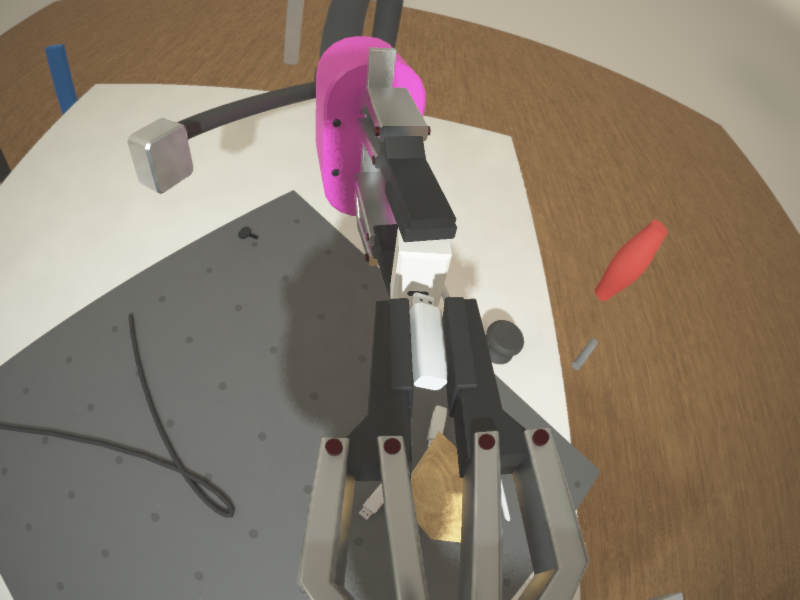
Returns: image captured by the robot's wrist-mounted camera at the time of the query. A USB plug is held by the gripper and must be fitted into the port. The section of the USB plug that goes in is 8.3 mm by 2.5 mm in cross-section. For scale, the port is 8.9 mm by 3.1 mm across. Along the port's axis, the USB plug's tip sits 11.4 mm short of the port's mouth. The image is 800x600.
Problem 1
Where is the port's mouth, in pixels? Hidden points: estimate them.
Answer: [418, 293]

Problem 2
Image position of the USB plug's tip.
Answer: [423, 296]

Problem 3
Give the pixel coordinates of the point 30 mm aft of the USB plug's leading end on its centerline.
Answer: [429, 365]

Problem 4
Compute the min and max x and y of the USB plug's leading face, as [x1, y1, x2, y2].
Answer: [413, 292, 433, 300]

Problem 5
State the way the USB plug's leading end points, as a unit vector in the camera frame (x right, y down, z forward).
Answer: [-0.02, -0.74, 0.68]

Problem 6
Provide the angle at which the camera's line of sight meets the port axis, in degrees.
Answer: 48°

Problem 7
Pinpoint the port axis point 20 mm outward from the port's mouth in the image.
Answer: [420, 333]

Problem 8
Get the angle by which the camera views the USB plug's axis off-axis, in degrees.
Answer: 48°

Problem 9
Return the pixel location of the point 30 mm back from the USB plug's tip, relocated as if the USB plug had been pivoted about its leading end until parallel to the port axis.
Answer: [429, 365]

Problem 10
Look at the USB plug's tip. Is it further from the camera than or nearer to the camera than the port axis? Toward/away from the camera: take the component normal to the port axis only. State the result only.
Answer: nearer

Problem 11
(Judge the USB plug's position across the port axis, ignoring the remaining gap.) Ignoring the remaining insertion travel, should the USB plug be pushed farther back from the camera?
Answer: Yes.

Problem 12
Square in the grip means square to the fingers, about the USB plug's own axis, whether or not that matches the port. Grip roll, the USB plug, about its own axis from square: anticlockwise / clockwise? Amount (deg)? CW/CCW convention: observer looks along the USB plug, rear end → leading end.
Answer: clockwise, 25°

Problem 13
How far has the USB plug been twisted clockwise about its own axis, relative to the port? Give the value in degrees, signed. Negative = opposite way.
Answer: 19

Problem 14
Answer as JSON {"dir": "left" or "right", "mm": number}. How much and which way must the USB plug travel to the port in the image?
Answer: {"dir": "left", "mm": 2.0}

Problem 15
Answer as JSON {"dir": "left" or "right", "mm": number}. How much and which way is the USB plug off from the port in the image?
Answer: {"dir": "right", "mm": 2.0}
